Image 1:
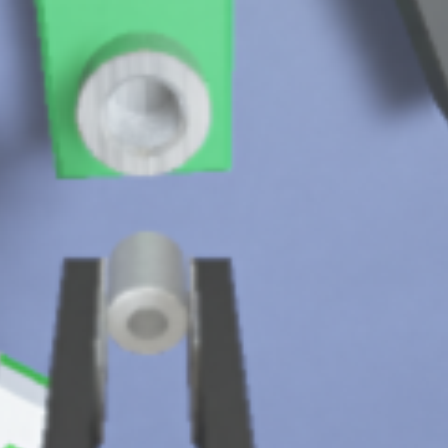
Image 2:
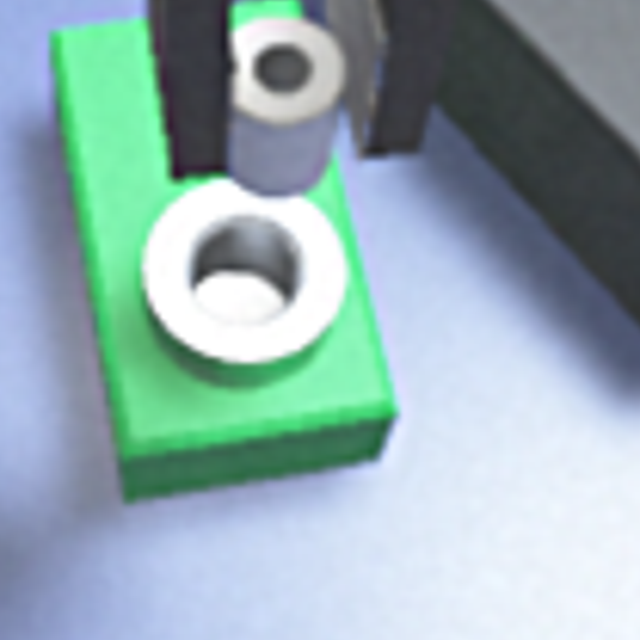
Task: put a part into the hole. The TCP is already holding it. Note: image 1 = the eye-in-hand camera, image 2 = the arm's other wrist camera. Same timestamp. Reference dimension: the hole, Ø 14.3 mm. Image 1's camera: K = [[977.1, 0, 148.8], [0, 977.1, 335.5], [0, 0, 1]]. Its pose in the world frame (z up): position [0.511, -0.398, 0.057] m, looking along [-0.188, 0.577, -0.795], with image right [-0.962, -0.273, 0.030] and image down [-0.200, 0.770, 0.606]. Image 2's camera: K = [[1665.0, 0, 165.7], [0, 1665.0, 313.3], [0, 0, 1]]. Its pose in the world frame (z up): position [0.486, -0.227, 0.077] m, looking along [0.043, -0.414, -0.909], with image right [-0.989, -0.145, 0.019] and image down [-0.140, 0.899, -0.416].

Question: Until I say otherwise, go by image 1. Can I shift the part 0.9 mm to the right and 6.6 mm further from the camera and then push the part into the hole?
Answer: Not yet. That move goes the wrong way. Move the part 0.9 mm to the right and 6.6 mm nearer to the camera. Then guide it straight in.
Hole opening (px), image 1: [144, 117]
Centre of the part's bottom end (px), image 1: [147, 264]
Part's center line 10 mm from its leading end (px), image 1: [147, 300]
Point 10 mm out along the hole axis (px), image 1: [145, 140]
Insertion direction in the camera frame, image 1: [-0.03, -0.61, 0.79]
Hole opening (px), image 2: [245, 267]
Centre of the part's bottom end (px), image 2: [273, 152]
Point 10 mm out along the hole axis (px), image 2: [250, 231]
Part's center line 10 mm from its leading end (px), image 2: [278, 101]
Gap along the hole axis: 40.9 mm
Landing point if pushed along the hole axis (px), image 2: [248, 314]
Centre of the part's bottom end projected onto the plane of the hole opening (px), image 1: [141, 148]
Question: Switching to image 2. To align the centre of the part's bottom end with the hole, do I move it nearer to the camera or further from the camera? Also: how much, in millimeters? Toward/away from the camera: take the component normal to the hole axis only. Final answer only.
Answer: 6.5 mm further
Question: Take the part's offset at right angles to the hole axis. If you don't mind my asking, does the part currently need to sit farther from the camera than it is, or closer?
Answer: farther
